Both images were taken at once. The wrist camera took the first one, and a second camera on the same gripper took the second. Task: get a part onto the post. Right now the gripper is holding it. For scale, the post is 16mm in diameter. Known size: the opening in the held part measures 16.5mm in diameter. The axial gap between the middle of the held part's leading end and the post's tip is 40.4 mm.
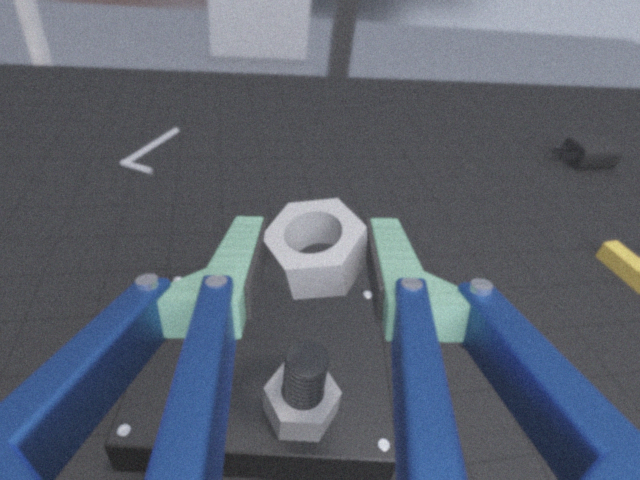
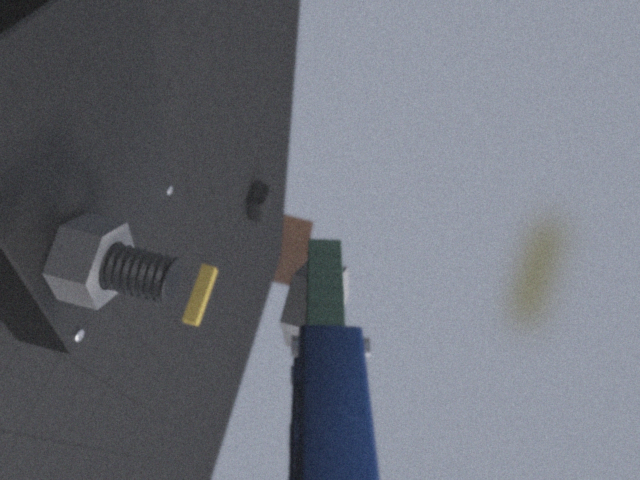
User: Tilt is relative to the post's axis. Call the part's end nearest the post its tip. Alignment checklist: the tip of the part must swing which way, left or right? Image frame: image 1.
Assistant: left

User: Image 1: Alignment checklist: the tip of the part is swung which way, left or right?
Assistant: right

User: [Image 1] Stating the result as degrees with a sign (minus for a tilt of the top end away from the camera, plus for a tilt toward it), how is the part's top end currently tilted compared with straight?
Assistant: +9.2°

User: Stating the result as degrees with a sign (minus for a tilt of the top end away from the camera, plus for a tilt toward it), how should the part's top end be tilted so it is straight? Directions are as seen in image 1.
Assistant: -9.2°

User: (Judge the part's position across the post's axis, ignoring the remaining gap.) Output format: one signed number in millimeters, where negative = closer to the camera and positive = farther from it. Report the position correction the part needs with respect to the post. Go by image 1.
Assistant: -4.6

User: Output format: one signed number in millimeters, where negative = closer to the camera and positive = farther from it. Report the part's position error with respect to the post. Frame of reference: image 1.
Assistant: 4.6
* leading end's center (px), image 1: [319, 263]
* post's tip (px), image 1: [307, 357]
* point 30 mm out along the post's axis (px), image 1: [315, 298]
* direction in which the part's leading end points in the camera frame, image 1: [0.12, 0.68, 0.73]
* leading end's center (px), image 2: [297, 301]
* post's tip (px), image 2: [173, 281]
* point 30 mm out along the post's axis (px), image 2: [263, 304]
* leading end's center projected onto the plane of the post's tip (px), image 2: [179, 270]
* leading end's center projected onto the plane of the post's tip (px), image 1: [307, 346]
